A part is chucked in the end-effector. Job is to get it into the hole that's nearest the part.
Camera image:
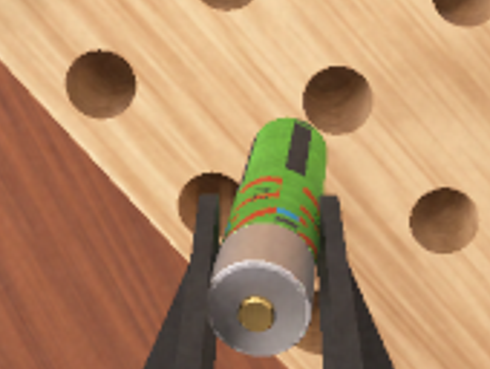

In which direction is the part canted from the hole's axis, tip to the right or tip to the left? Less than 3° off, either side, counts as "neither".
right
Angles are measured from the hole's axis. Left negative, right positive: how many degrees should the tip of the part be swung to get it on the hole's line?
-7°
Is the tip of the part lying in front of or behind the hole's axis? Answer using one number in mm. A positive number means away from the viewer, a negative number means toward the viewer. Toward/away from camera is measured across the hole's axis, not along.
3.2
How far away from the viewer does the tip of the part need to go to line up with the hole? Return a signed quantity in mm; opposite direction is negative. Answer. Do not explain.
-3.2
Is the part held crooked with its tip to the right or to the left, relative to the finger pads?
right
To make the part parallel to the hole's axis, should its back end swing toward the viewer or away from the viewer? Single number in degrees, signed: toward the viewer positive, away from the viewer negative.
4
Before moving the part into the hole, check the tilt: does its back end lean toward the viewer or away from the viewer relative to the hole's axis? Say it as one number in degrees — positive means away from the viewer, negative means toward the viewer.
4
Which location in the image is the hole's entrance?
(337, 100)
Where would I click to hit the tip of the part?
(289, 152)
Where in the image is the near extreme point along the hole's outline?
(331, 66)
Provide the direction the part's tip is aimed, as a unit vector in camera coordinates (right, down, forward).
[0.11, -0.23, 0.97]
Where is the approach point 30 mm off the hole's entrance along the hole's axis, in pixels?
(351, 147)
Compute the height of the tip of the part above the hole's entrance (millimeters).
17.5
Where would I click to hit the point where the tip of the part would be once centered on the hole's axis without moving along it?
(345, 126)
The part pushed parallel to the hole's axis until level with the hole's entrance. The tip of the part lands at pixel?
(287, 124)
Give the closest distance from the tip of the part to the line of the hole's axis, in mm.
11.6
